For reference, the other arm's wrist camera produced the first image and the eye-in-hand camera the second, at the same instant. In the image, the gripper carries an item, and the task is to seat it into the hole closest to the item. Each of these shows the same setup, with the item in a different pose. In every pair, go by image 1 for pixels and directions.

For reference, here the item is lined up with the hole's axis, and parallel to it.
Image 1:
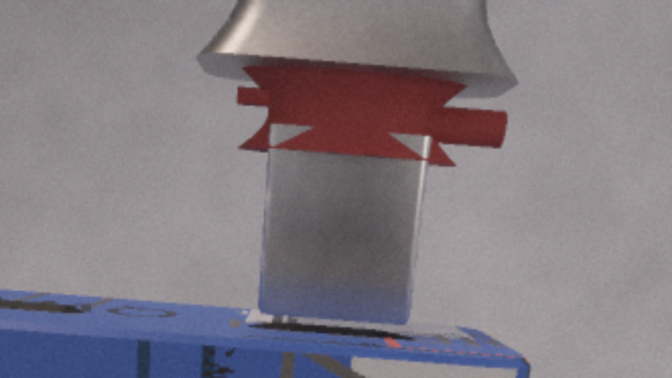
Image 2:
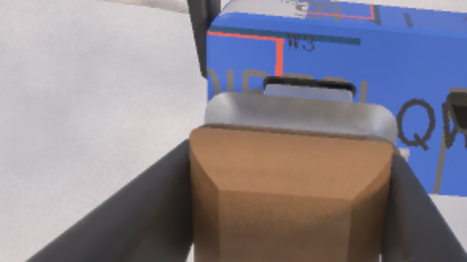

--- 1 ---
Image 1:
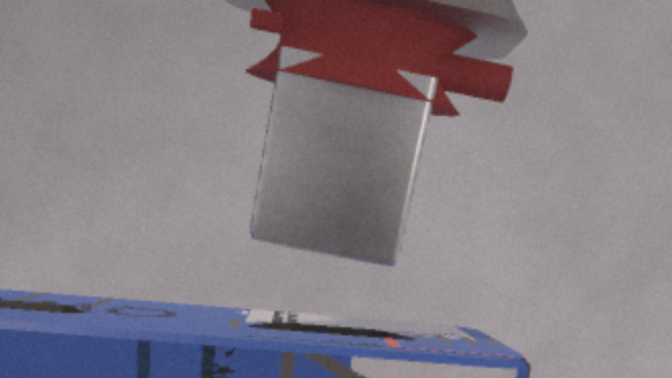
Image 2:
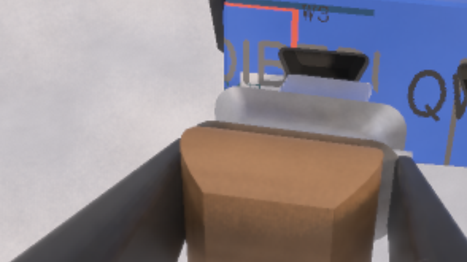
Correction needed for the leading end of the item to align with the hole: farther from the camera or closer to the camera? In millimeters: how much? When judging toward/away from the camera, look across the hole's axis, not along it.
Closer, 3 mm

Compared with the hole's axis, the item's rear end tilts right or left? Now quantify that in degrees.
Right, 6.2 degrees
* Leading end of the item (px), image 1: [322, 253]
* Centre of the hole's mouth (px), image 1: [330, 329]
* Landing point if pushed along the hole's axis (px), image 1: [315, 326]
